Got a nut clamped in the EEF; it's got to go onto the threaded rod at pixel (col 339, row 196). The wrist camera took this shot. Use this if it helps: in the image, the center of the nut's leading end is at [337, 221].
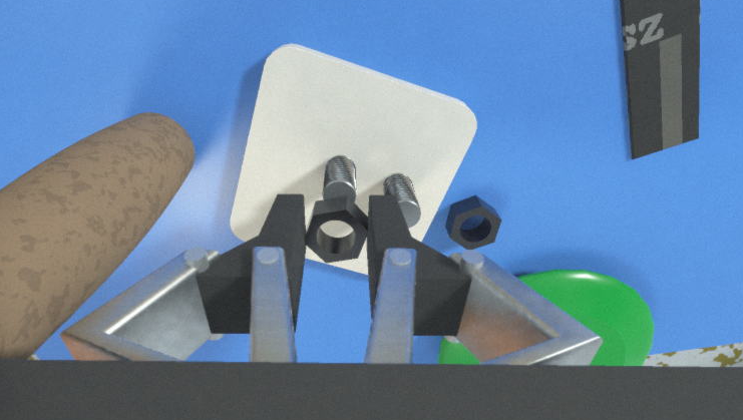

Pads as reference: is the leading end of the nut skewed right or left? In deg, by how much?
right, 2 deg
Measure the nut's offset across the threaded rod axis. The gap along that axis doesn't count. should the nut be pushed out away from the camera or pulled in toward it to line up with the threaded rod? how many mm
pulled in toward the camera, 8.3 mm
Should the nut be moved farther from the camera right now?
No
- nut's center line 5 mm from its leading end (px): [336, 230]
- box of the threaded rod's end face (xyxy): [322, 180, 356, 210]
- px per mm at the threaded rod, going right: 3.5
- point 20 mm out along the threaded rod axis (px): [337, 233]
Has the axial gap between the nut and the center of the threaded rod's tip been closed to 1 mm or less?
yes
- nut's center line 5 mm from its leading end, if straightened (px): [336, 230]
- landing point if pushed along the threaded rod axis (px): [337, 221]
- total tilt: 1 deg
